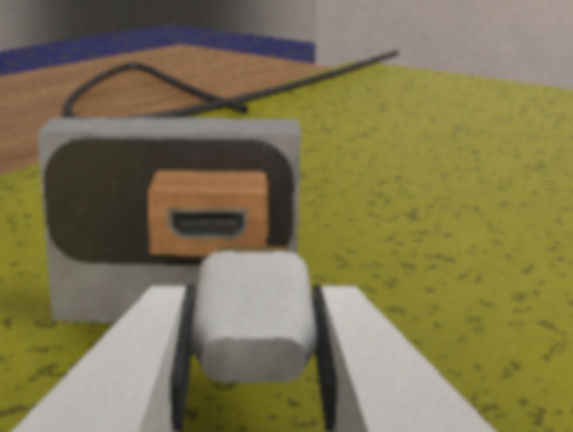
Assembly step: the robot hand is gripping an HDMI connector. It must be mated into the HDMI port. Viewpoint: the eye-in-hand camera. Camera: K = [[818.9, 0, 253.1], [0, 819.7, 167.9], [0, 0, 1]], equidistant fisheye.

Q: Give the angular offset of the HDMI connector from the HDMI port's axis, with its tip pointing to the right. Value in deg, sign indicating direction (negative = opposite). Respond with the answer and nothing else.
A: 0
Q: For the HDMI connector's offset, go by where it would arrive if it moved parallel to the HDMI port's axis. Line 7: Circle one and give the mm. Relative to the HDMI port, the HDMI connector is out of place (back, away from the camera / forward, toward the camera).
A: Back, away from the camera, 2.8 mm
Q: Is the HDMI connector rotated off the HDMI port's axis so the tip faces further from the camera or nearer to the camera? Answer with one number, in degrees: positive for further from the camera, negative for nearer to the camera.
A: 0
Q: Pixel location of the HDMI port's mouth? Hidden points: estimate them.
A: (207, 224)
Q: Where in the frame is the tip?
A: (253, 256)
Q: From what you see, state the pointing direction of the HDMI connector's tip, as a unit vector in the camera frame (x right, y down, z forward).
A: [0.00, -0.30, 0.96]
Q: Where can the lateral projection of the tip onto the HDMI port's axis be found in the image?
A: (205, 239)
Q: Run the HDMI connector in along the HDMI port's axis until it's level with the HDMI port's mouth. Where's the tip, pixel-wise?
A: (253, 240)
